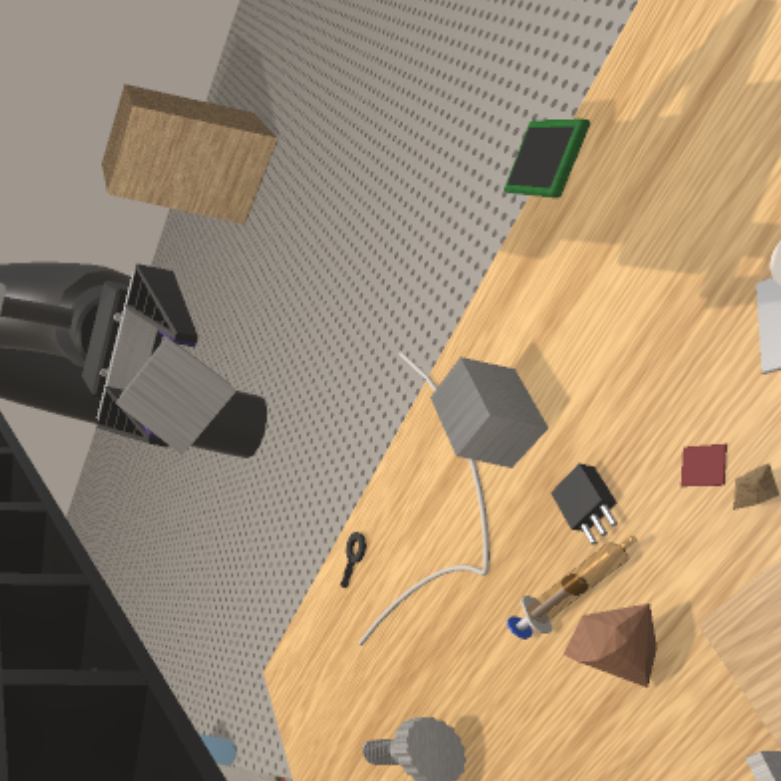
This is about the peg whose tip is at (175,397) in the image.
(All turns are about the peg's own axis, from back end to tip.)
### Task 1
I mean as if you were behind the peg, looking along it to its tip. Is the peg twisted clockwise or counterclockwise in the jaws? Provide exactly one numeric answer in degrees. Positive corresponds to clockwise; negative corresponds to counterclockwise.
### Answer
-24

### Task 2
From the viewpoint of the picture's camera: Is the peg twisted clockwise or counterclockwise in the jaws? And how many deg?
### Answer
clockwise, 24°

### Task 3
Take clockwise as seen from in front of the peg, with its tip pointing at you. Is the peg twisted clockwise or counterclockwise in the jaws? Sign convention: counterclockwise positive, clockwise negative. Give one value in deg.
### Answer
-24

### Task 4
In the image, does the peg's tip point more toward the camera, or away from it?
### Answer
toward
